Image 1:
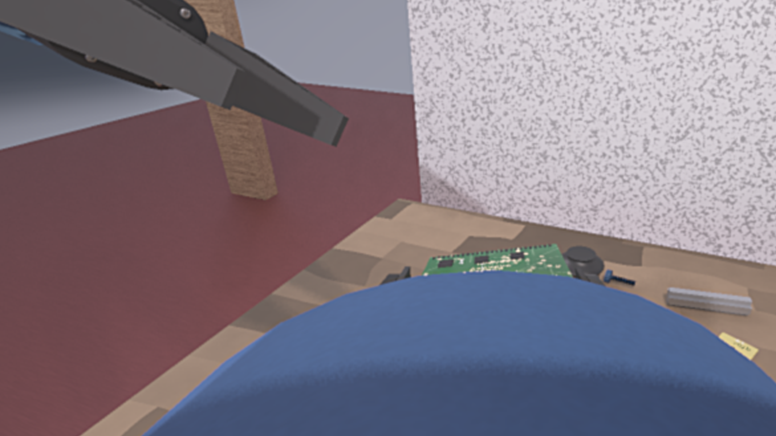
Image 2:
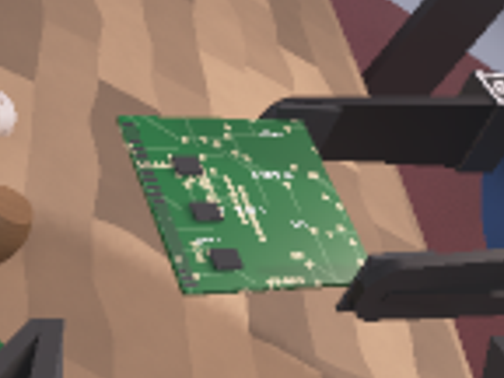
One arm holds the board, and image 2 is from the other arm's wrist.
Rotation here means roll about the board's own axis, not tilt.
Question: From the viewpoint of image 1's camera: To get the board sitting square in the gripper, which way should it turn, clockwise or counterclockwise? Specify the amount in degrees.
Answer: 7° clockwise
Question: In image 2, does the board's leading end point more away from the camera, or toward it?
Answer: Toward
